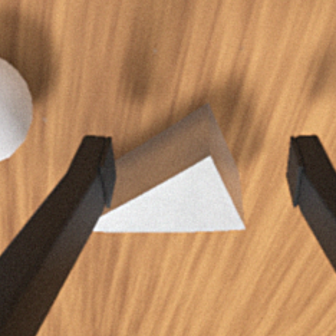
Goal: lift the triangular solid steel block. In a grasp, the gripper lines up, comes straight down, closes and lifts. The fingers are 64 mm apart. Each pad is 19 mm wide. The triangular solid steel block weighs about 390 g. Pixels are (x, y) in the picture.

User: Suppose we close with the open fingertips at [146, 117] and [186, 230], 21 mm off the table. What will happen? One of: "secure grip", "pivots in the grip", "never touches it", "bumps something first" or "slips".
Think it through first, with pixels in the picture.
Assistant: Way in: clear.
The fingers overlap it by 16 mm from their tips.
Width at the pads: 31 mm
Once gripped, the pads press on it about 15° from head-on.
Weight: about 390 g
Center of mass: [175, 179], 2 mm horizontally from the middle of where it's gripped
The pads can hold that.
Answer: secure grip
